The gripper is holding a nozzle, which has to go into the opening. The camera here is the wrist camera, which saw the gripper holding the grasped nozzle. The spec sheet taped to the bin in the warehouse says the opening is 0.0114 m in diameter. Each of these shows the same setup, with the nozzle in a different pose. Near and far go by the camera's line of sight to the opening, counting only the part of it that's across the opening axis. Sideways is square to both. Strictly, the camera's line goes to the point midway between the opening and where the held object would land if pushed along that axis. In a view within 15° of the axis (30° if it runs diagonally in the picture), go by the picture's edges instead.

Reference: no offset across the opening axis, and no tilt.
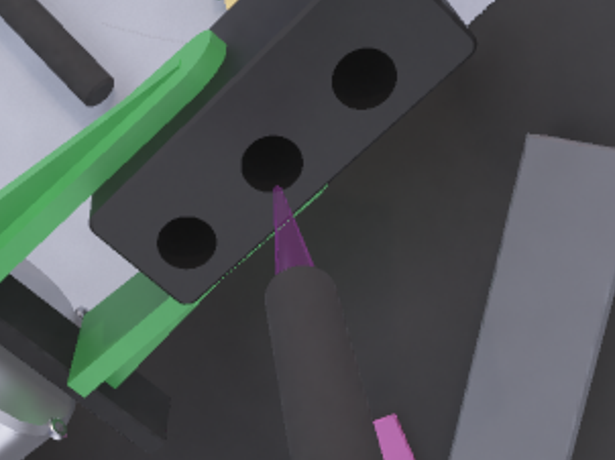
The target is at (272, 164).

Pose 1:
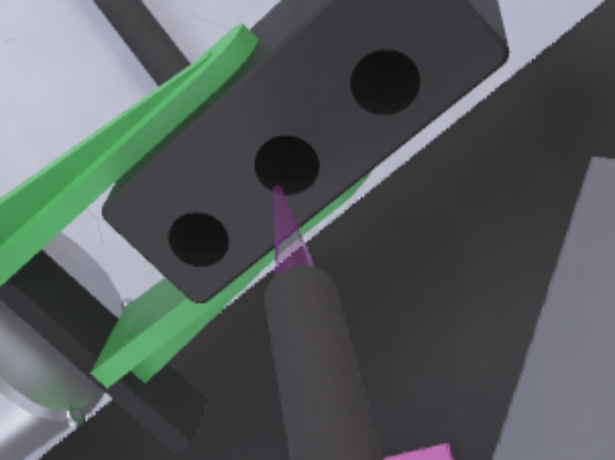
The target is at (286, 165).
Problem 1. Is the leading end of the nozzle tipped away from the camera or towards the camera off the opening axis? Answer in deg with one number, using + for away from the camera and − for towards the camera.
2
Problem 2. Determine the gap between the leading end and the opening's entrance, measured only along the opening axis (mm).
3.2

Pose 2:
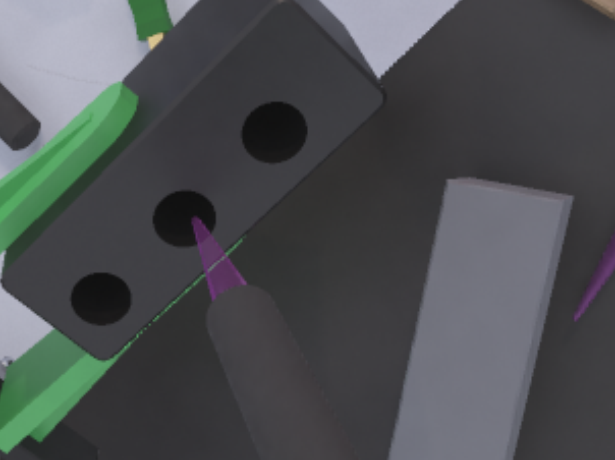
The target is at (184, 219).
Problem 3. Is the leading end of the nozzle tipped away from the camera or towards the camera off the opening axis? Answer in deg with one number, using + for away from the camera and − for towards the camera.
2
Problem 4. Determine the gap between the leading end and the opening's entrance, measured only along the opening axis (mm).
3.2

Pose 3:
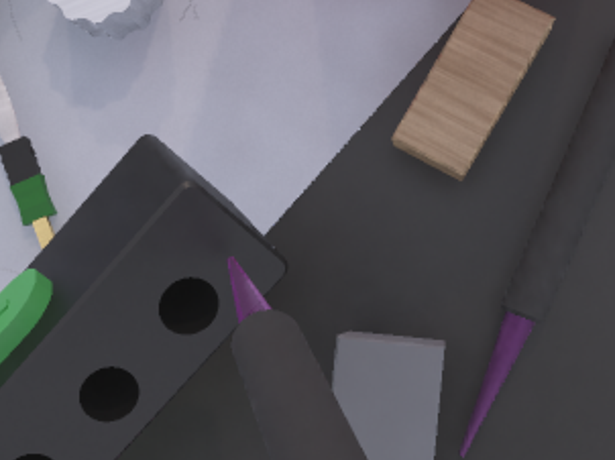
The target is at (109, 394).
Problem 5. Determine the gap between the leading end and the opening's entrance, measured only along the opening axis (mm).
2.7

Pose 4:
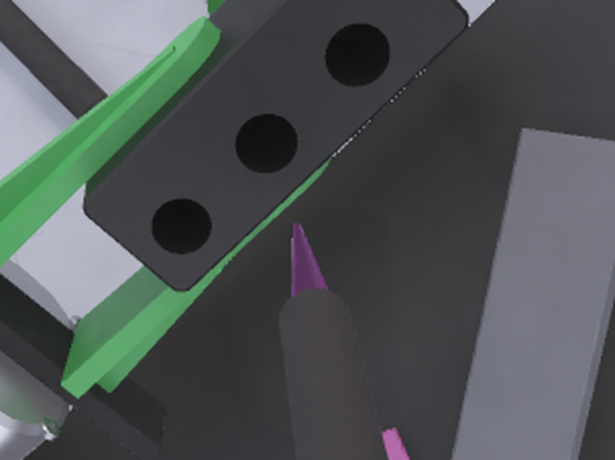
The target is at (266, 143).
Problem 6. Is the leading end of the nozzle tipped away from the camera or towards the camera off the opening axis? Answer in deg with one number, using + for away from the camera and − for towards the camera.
1
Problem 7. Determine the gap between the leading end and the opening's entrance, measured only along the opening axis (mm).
11.3

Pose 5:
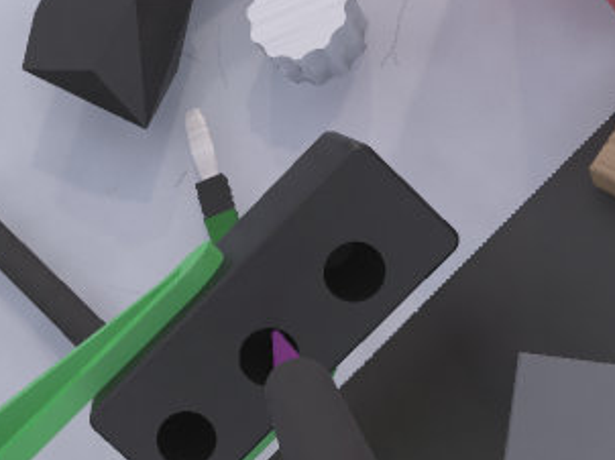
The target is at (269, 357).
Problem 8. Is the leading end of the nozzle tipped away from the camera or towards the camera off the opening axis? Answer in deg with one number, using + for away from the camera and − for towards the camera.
0
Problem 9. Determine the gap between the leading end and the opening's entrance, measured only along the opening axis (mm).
3.6

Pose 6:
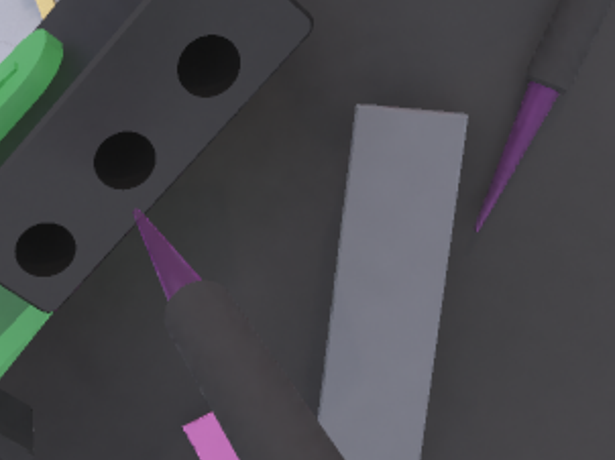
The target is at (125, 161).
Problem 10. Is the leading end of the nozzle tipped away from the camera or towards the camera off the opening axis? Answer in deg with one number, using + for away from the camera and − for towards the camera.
1
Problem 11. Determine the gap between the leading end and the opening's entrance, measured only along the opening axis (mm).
10.1

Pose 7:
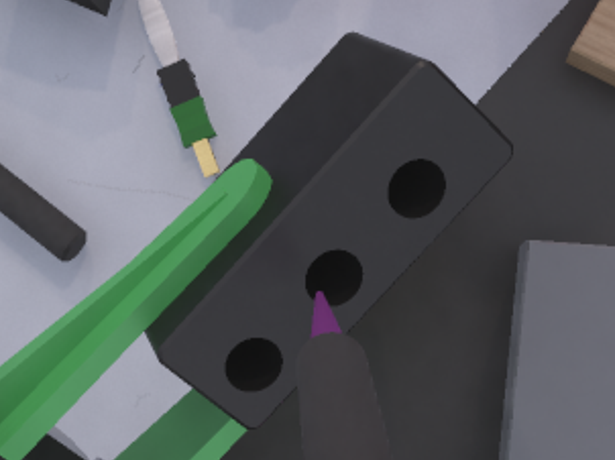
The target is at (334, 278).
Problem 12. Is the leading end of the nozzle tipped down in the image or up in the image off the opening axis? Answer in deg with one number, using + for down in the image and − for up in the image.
4
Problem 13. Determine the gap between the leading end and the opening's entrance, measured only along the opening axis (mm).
7.2
